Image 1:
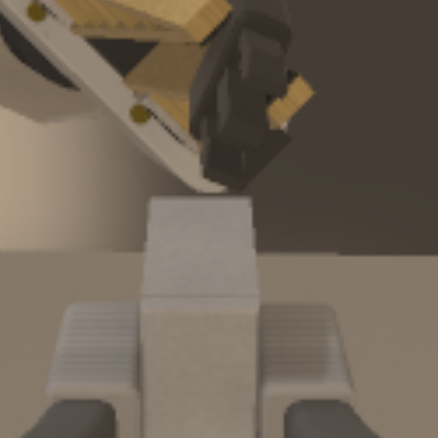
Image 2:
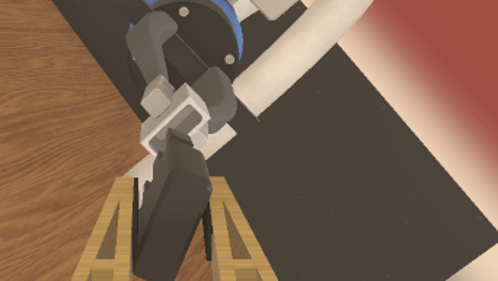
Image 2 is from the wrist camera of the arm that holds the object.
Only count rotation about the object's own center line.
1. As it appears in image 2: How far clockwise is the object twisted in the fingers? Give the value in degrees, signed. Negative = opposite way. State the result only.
23
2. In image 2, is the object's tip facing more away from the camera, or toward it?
away
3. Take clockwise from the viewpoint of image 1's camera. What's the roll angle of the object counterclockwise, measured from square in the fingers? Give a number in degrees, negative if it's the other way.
23
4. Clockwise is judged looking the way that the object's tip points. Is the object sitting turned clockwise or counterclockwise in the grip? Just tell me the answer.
clockwise
